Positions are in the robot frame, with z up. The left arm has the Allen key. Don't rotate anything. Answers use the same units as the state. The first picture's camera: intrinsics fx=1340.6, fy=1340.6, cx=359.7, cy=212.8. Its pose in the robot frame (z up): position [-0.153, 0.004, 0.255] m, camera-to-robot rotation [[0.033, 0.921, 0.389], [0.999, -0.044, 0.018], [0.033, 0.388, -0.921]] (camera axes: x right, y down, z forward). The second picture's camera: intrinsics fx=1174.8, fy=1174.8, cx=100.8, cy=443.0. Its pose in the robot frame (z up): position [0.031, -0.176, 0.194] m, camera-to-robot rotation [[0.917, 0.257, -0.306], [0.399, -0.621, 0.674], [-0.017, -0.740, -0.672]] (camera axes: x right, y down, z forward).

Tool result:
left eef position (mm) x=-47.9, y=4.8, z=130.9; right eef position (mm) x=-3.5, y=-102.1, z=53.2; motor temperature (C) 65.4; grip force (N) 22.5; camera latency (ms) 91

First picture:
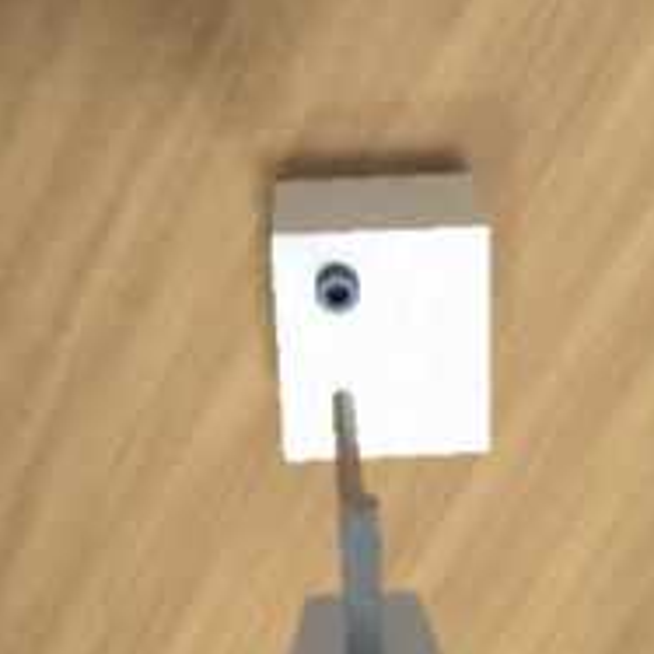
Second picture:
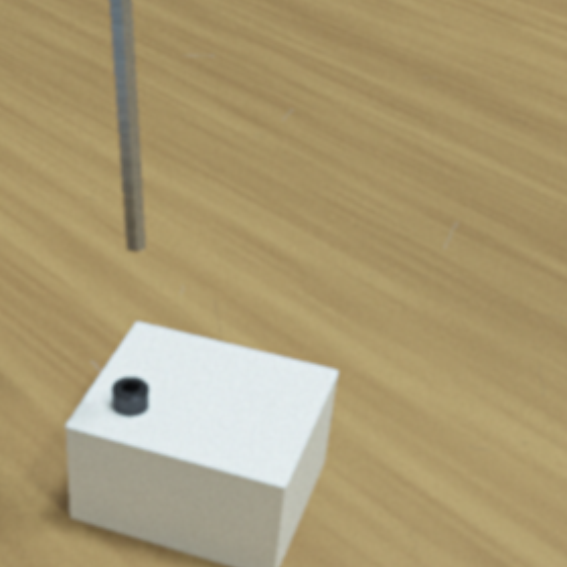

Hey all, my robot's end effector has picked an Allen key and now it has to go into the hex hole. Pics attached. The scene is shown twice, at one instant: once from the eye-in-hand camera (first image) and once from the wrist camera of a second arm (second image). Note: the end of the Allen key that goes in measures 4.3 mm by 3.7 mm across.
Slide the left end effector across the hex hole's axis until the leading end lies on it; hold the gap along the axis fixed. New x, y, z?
x=-49.0, y=4.7, z=130.9
